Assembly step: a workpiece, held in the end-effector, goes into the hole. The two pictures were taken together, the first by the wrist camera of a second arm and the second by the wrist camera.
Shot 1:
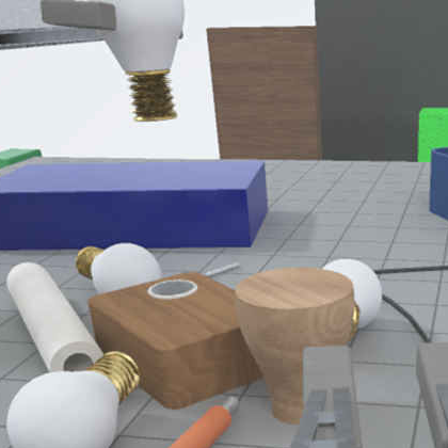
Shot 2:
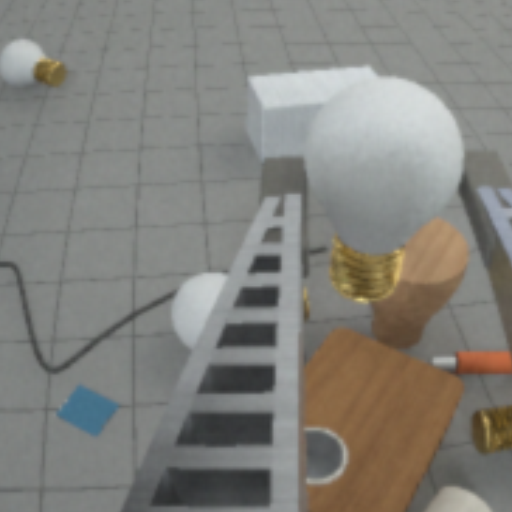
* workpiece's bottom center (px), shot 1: (156, 119)
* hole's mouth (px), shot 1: (172, 288)
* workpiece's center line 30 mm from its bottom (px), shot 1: (140, 29)
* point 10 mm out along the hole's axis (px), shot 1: (169, 265)
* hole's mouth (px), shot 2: (314, 454)
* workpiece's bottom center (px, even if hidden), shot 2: (362, 278)
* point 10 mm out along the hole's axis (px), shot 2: (316, 438)
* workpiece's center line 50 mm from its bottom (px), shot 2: (393, 103)
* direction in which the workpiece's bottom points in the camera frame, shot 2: [-0.11, 0.77, 0.63]
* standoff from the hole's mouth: 71 mm
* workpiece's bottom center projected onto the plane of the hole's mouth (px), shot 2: (337, 430)
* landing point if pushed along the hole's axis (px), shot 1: (181, 296)
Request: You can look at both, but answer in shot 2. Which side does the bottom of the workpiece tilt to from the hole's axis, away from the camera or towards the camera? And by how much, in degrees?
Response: away, 2°
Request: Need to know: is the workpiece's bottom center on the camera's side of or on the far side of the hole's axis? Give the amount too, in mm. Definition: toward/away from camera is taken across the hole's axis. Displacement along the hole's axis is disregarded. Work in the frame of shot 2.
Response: far side, 10 mm
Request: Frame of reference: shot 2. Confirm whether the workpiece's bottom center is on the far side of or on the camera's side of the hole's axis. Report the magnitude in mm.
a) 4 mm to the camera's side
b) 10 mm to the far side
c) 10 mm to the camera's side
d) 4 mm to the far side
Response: b
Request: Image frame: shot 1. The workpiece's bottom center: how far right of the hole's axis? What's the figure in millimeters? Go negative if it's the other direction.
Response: 3
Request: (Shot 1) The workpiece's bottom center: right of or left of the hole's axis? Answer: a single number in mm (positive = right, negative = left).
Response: 3
